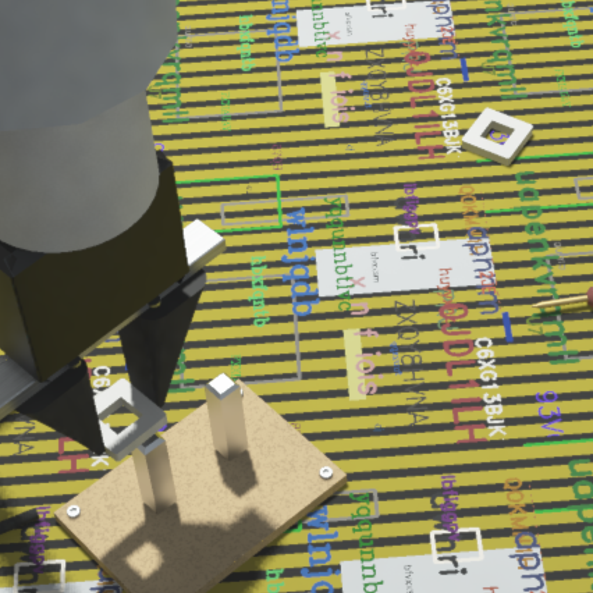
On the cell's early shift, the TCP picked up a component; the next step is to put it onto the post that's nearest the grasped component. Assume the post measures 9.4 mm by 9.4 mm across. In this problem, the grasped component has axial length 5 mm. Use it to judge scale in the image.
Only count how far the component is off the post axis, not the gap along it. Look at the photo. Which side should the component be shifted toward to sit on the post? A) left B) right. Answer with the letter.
B
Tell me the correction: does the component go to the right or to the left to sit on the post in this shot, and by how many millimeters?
To the right, 8 millimeters
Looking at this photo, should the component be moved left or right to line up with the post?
It should be moved right.
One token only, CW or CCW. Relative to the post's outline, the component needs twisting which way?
CW
